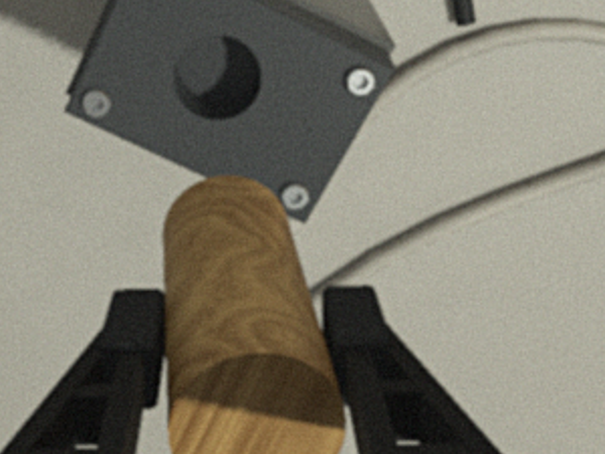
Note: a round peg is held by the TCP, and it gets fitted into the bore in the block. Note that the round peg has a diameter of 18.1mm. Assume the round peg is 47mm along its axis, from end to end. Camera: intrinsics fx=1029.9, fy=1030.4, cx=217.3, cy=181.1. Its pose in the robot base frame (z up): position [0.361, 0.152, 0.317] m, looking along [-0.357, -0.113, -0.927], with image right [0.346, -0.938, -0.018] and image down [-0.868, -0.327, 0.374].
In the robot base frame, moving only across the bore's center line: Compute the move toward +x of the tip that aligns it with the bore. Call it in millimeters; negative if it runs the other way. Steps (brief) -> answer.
Move to the right ≈ -2.7 mm, along [0.31, -0.95, 0.00]
Move away from the viewer ≈ -2.0 mm, along [-0.95, -0.31, 0.00]
x: -2.7 × 0.31 + -2.0 × -0.95 = 1.1 mm
So: 1.1
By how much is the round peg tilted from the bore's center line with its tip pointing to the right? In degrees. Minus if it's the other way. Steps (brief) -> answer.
Tip at (225, 234)
30 mm back along its center line: (243, 343)
If it were straight, that would be at (223, 343)
The difference has a component of 20.5 px to the right
At about 8.63 px/mm, that's 20.5 / 8.63 = 2.4 mm
Its rear end leans asin(2.4 / 30) = 5° that way, so its tip points to the left
So: -5
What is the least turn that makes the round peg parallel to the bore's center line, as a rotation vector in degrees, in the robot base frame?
[-4, -1, 0]
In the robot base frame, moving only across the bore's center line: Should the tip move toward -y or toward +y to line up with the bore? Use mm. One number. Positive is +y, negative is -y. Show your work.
Move to the right ≈ -2.7 mm, along [0.31, -0.95, 0.00]
Move away from the viewer ≈ -2.0 mm, along [-0.95, -0.31, 0.00]
y: -2.7 × -0.95 + -2.0 × -0.31 = 3.2 mm
So: 3.2
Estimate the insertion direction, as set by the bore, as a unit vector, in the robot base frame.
[0.00, 0.00, -1.00]
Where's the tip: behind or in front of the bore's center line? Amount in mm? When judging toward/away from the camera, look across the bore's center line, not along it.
Behind, 2.0 mm
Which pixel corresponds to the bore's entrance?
(217, 78)
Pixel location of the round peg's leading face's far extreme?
(223, 290)
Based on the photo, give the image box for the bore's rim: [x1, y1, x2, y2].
[172, 34, 261, 120]
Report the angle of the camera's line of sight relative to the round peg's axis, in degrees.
25 degrees
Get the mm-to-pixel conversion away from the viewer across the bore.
4.7
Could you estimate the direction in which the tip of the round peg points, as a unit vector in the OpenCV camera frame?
[-0.06, -0.38, 0.92]
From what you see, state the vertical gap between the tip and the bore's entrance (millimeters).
72.1 mm
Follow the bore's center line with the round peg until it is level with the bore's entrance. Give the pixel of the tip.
(229, 87)
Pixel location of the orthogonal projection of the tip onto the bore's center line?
(207, 220)
